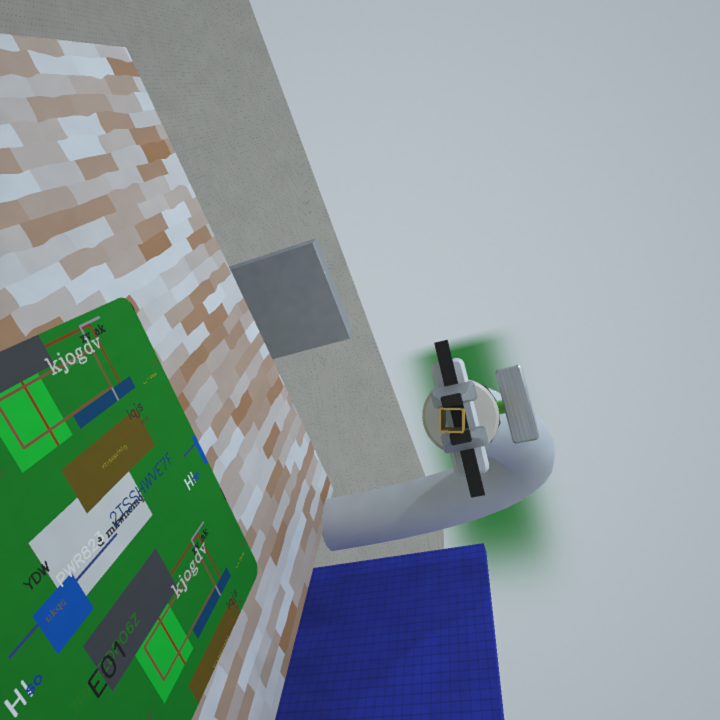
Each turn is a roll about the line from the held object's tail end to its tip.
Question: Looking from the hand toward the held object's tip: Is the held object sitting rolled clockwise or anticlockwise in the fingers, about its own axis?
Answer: anticlockwise
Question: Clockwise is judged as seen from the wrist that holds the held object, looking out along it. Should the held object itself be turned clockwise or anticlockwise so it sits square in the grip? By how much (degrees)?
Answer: clockwise, 14°
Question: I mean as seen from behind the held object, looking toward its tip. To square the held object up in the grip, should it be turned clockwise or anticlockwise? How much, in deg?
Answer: clockwise, 14°
